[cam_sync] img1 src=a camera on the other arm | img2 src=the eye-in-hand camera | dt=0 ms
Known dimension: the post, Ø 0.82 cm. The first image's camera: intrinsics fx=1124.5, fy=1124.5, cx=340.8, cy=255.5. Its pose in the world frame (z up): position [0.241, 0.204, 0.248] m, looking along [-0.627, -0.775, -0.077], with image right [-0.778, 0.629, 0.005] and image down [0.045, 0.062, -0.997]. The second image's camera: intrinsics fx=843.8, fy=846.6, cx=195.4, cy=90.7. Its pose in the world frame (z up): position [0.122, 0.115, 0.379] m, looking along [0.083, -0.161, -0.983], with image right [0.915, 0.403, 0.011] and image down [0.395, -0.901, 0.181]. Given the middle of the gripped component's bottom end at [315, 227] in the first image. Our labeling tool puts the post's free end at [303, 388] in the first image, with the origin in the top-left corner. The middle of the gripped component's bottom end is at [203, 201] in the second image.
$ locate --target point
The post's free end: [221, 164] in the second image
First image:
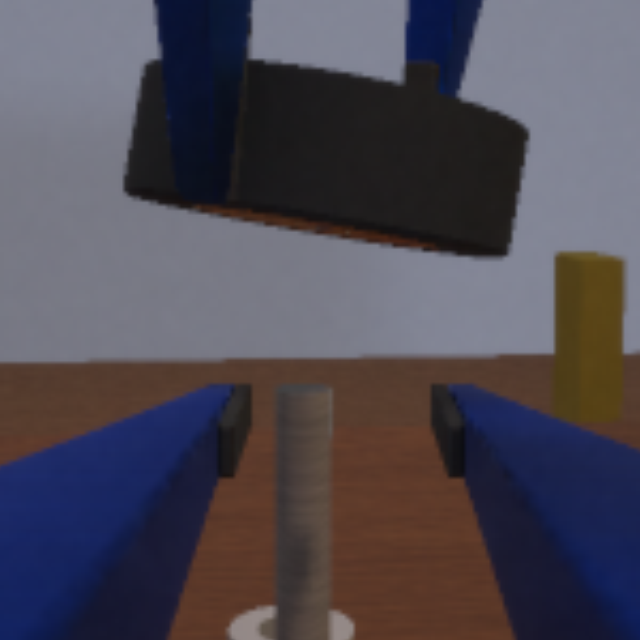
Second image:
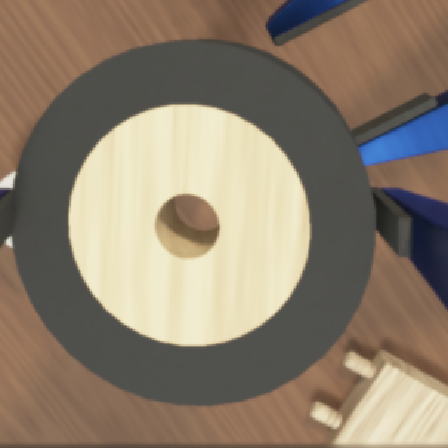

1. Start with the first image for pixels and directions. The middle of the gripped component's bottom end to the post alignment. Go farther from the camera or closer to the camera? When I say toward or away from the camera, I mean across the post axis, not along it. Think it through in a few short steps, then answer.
The first image: leading end at [315, 227], post at [303, 388]
The second image: leading end at [203, 201], post at [221, 164]
Let g be the gap along the axis, d the offset away from the first image's camera, and s the offset to the right in the first image
s ≈ 1.7 mm
In the first image it looks 23.0 mm out along the axis: 0.98 g + 0.19 d = 23.0
In the second image it looks -4.0 mm across the axis (right is positive): -0.94 d - 0.34 s = -4.0
Solving: g = 22.8 mm, d = 3.6 mm
Answer: closer

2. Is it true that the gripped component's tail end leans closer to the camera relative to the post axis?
no

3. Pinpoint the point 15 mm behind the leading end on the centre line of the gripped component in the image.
[332, 125]

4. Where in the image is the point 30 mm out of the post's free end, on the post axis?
[303, 177]

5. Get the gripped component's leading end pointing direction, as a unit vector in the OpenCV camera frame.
[-0.17, 0.99, -0.02]

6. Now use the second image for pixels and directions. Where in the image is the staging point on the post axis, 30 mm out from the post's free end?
[228, 213]

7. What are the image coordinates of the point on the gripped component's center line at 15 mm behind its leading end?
[190, 221]

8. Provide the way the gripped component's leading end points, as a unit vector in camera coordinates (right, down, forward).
[0.14, -0.08, 0.99]

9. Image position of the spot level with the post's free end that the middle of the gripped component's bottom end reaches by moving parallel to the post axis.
[201, 165]

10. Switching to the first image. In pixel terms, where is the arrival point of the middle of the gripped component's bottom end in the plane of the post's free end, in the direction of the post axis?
[315, 383]

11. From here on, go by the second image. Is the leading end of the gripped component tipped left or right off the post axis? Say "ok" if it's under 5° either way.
right

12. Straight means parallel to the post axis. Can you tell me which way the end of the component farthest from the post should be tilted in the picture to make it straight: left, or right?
Right
